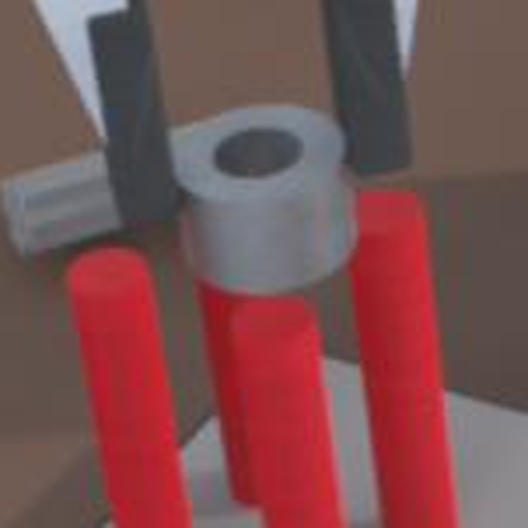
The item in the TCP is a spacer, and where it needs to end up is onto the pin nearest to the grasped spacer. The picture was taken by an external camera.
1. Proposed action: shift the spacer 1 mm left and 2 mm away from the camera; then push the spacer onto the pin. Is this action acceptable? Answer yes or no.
No. That move goes the wrong way. Shift the spacer 1 mm left and 2 mm towards the camera. Then slide it straight on.
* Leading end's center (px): [271, 245]
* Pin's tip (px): [272, 319]
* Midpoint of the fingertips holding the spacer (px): [260, 176]
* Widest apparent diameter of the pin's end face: 84 px
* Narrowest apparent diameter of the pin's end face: 49 px
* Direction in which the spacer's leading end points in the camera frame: [0.16, 0.79, 0.59]
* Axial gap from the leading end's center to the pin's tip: 8 mm
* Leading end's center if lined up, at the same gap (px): [263, 257]
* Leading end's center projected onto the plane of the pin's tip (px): [280, 306]
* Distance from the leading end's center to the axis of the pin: 2 mm
